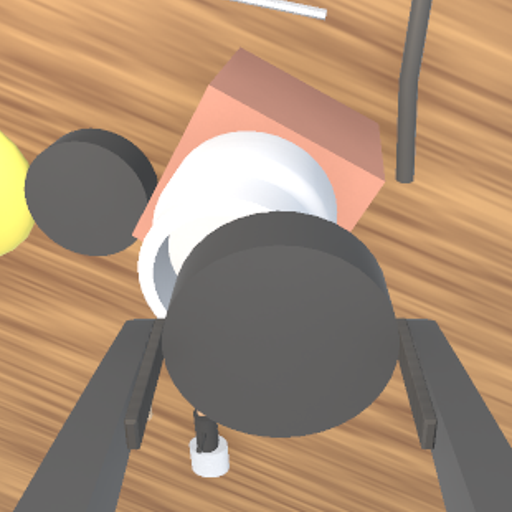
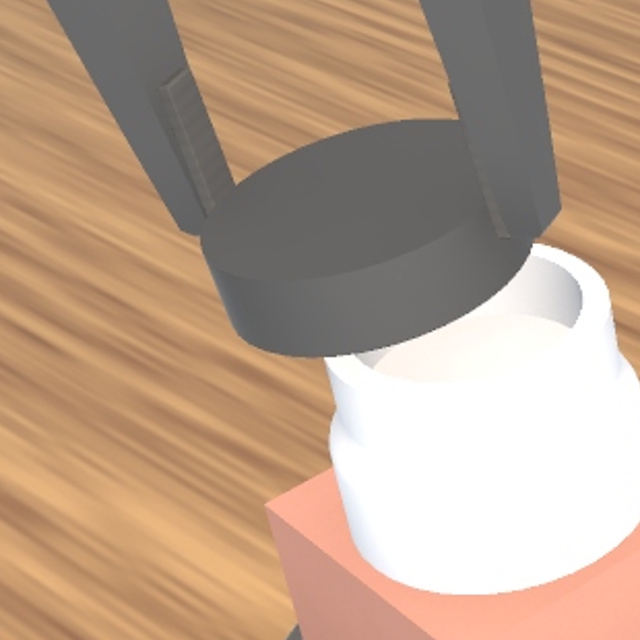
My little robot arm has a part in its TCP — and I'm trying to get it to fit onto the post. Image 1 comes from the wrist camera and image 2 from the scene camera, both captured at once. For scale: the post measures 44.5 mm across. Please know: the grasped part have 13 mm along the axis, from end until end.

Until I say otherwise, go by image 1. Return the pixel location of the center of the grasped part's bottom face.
(280, 305)
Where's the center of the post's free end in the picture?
(227, 283)
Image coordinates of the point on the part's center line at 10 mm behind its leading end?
(280, 336)
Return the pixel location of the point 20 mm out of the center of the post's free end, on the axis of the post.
(207, 343)
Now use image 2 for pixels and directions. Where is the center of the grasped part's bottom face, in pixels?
(383, 271)
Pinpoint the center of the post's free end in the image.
(465, 313)
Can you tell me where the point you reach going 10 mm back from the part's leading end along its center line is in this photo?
(363, 215)
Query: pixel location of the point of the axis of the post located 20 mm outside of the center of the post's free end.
(441, 202)
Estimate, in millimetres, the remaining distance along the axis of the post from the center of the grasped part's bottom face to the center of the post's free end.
5.7 mm
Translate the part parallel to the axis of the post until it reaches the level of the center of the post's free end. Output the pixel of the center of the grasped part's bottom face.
(390, 301)
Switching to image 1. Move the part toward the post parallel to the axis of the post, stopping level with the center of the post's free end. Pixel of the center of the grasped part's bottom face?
(283, 289)
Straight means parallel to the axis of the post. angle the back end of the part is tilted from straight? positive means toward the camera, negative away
+2°
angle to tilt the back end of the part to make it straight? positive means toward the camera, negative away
-2°
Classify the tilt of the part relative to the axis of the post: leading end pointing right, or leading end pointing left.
left
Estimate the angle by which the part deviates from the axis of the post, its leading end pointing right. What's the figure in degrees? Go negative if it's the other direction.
-7
